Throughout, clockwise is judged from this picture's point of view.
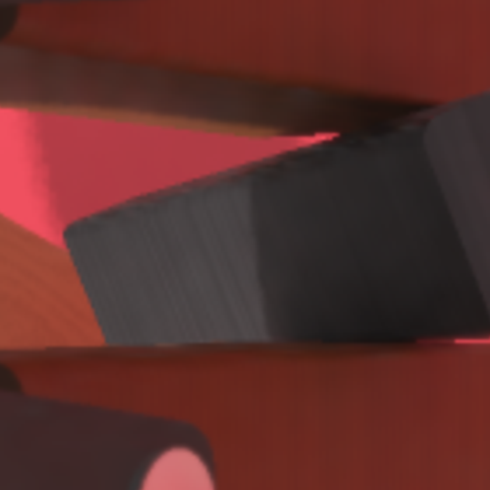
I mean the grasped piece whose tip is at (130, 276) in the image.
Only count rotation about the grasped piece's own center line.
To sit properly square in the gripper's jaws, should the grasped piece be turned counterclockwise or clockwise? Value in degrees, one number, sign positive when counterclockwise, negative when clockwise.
-22
